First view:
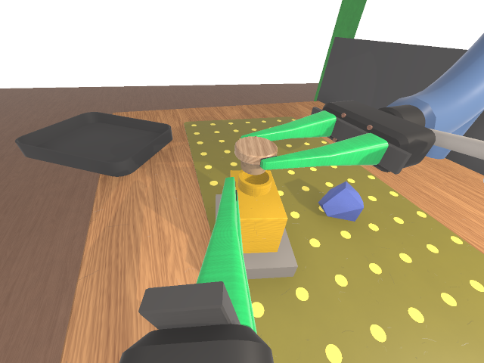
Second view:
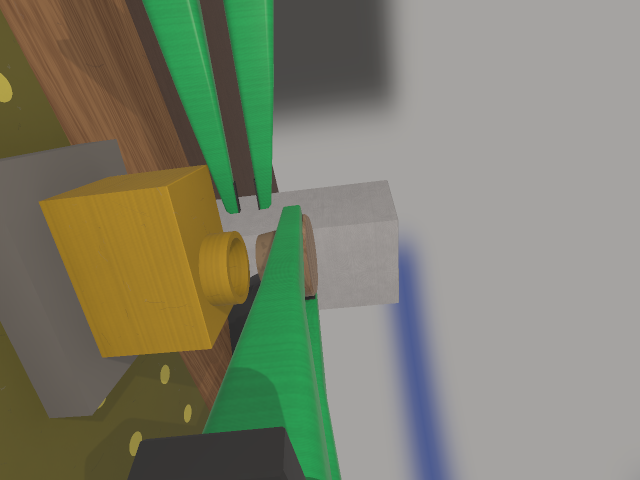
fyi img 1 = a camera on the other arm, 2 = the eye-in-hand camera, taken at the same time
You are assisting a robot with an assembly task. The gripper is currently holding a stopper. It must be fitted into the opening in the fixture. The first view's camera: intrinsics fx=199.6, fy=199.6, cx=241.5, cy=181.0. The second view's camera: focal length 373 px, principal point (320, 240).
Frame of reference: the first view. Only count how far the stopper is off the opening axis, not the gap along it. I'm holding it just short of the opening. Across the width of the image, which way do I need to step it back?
To the right.
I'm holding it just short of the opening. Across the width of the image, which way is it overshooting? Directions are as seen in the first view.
To the left.
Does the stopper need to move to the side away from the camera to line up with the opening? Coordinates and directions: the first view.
Yes
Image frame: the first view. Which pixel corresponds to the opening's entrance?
(255, 175)
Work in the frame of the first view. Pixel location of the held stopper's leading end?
(253, 167)
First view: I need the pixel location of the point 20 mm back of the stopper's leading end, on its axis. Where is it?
(256, 149)
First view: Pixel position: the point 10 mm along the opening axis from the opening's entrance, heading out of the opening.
(256, 167)
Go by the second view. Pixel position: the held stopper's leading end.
(262, 259)
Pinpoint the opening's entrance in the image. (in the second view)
(239, 267)
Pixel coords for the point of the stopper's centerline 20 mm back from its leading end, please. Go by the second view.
(304, 255)
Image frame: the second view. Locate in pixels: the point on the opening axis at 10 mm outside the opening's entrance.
(260, 265)
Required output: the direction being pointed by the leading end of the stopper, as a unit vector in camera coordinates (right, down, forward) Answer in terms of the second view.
[-0.99, 0.11, 0.09]
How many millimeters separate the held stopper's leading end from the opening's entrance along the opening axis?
11 mm
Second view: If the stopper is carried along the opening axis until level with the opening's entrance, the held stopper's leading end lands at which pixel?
(240, 261)
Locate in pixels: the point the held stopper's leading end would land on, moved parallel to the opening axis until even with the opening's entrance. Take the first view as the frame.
(252, 176)
